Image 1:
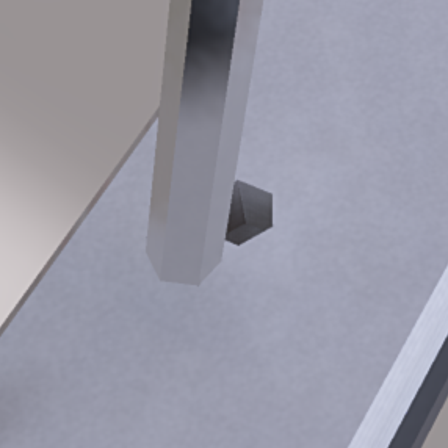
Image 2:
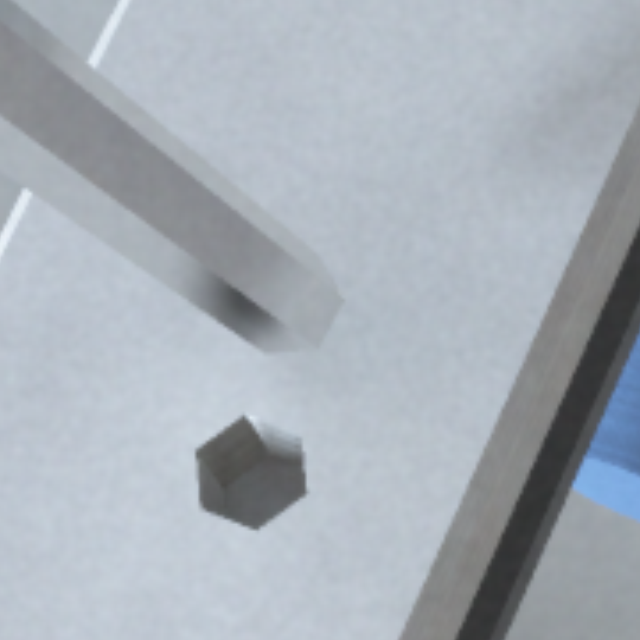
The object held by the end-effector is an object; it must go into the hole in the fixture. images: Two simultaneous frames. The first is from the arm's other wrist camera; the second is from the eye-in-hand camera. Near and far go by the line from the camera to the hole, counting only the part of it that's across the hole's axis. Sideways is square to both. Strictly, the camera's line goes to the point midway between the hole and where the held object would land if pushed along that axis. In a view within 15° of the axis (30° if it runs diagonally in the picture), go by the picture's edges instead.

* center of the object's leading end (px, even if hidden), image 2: [294, 306]
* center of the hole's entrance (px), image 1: [238, 212]

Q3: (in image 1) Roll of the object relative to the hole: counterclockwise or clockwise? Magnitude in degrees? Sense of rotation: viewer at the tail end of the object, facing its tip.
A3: 23 deg counterclockwise
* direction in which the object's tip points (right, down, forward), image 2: [0.25, 0.18, 0.95]

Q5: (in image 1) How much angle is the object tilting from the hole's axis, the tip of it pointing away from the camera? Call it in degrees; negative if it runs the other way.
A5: -1

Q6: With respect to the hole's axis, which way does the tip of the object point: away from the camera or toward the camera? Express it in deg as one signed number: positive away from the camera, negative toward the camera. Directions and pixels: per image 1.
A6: -1

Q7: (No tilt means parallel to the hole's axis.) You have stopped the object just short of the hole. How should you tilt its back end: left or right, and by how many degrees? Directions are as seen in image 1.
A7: Left, 12°
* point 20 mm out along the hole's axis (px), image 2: [181, 366]
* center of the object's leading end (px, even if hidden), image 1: [183, 258]
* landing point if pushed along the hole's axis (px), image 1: [190, 288]
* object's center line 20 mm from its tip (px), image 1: [199, 130]

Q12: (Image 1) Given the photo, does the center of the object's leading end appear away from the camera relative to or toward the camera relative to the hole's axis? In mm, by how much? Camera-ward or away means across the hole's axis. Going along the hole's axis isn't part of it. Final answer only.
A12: 7.6 mm toward
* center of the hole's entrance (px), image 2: [251, 471]
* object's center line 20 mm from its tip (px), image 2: [163, 207]
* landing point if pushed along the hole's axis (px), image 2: [310, 338]
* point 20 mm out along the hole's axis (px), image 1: [216, 97]

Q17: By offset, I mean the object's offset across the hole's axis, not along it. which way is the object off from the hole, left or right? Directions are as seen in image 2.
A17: right

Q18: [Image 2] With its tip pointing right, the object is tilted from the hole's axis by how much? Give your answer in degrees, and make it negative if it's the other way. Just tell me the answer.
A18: +12

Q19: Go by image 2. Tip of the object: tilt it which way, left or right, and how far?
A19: 12° to the left
